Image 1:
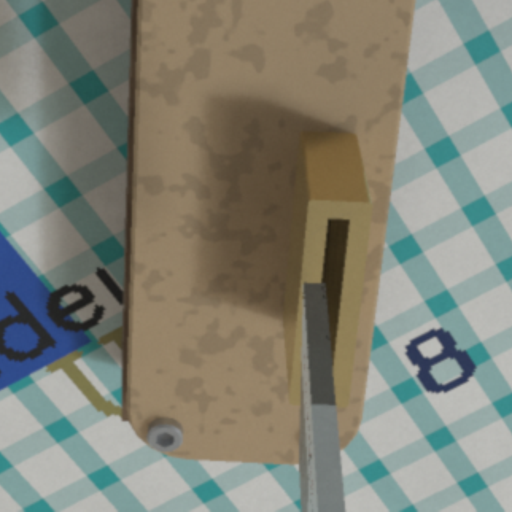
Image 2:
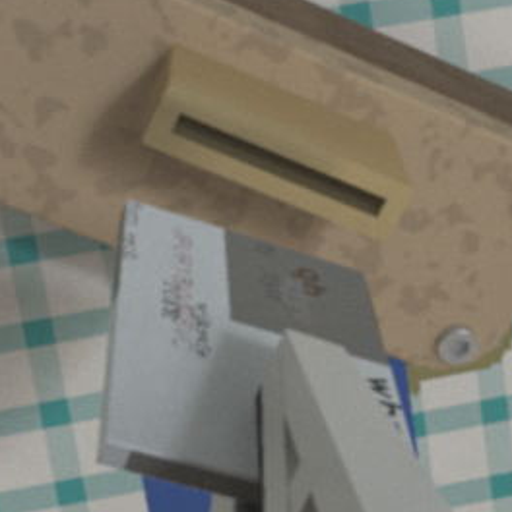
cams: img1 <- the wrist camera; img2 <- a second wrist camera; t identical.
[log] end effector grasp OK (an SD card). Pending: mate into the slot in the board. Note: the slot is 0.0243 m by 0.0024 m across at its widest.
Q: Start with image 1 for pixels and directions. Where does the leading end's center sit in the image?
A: [311, 373]

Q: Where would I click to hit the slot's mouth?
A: [329, 308]

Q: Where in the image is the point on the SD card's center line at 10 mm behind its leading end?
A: [316, 459]

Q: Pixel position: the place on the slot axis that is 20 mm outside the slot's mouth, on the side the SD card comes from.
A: [349, 453]

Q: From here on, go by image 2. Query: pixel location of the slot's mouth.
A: [280, 166]

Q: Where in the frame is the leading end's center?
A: [243, 244]

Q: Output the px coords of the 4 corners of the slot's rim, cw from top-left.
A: [179, 112], [387, 199], [377, 218], [170, 132]

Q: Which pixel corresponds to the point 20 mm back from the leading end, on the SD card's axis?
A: [258, 381]

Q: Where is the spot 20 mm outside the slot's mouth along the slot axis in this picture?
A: [292, 263]

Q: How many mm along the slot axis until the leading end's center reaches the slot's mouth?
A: 13.2 mm

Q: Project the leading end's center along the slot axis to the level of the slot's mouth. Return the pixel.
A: [241, 182]

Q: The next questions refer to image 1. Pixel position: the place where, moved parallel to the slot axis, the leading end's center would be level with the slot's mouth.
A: [301, 285]

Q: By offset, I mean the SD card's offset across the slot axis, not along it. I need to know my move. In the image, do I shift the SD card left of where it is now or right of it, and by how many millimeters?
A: Right of it, 2.8 mm

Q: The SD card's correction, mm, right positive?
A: 2.8 mm

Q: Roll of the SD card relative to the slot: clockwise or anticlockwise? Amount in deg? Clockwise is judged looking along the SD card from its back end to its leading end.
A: Anticlockwise, 4 degrees

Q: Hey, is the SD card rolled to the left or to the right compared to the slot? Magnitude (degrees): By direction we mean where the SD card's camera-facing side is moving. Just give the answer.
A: Left, 4 degrees

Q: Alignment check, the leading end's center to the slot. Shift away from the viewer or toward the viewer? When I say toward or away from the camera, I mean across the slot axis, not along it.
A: Away

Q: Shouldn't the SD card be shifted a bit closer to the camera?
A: No

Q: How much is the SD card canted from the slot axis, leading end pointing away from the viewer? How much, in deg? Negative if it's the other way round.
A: -3

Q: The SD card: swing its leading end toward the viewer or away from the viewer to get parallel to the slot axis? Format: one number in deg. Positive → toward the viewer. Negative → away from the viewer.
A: -3
